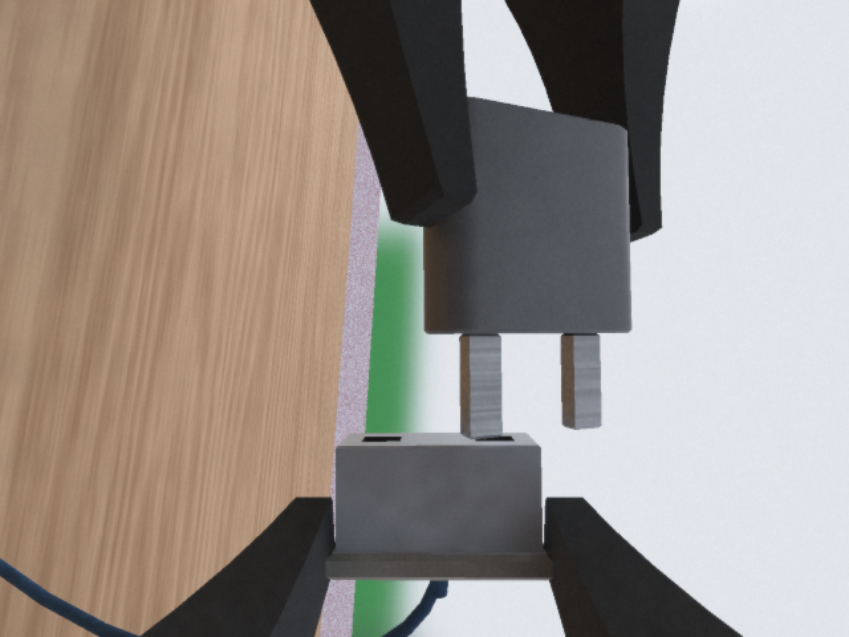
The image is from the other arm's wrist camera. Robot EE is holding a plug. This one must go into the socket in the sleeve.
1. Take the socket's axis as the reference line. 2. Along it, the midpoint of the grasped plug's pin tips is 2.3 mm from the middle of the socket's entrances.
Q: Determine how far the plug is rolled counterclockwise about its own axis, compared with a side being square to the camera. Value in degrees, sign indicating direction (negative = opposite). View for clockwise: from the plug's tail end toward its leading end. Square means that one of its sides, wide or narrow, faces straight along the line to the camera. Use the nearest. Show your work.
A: Across its leading end, its midline runs from [465, 438] to [594, 426]
Square to the camera, that would run from [457, 429] to [614, 434]
So it's rolled about 34° counterclockwise
Answer: 34
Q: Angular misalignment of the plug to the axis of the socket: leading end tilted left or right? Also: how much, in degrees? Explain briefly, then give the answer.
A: Leading end at [533, 432]
50 mm back along its center line: [529, 165]
If it were straight, that would be at [529, 165]
The difference has a component of 0.0 px right
At about 5.39 px/mm, that's 0.0 / 5.39 = 0.0 mm
Its tail end leans asin(0.0 / 50) = 0° that way
Answer: 0 degrees
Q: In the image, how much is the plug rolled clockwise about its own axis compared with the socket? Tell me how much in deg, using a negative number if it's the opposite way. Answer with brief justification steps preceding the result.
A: Across its leading end, its midline runs from [465, 438] to [594, 426]
Matched to the socket, that would run from [457, 432] to [610, 431]
So it's rolled about 24° counterclockwise
Answer: -24
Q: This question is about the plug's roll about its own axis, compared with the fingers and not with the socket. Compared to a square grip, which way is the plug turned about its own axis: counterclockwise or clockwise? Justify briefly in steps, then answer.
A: Across its leading end, its midline runs from [465, 438] to [594, 426]
Square in the fingers, that would run from [474, 441] to [584, 424]
So it's rolled about 11° clockwise
Answer: Clockwise
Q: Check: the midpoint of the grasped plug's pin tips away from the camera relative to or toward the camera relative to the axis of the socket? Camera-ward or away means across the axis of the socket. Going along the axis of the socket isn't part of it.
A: Toward
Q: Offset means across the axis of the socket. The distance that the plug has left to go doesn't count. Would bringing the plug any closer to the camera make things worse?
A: Yes
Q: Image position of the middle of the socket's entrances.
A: [437, 438]
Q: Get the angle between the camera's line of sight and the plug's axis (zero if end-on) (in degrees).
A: 80 degrees
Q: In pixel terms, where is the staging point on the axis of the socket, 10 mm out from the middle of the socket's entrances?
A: [437, 387]
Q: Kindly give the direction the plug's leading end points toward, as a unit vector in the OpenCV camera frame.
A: [0.01, 1.00, -0.04]
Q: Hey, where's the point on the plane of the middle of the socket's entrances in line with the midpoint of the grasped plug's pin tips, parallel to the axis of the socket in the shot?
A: [533, 444]
